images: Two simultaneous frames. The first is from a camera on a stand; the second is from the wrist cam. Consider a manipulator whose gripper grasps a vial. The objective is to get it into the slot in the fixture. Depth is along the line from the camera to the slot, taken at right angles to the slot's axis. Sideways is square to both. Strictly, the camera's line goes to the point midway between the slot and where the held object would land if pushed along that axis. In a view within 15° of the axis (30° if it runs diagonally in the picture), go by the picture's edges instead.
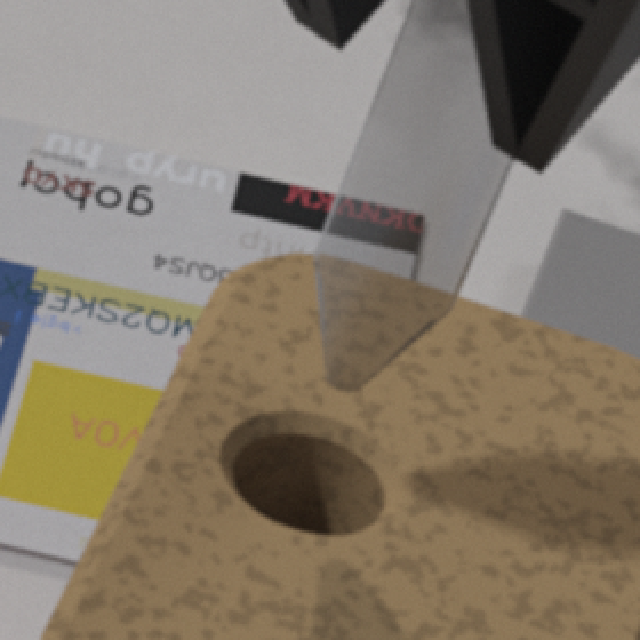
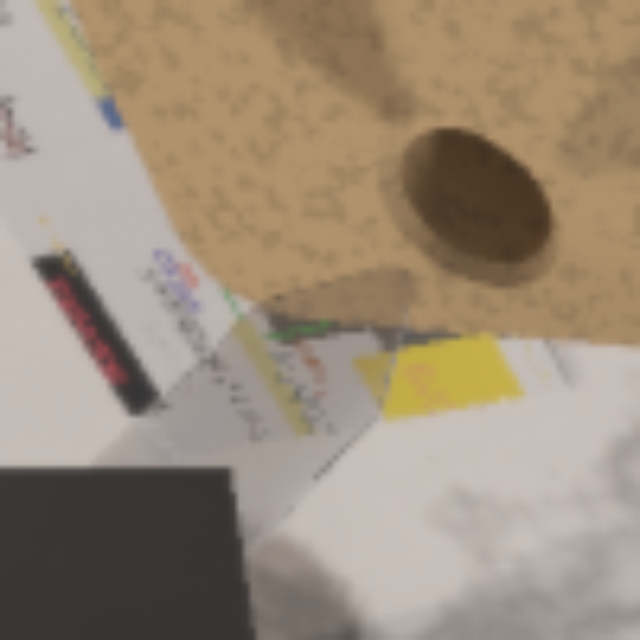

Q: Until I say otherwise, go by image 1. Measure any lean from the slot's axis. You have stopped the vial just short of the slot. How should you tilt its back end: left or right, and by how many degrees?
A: Left, 5°
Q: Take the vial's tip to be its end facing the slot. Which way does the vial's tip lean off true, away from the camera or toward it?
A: Toward
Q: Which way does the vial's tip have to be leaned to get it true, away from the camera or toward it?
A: Away
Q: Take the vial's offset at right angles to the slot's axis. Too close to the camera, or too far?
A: Too far.
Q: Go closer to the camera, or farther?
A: Closer.
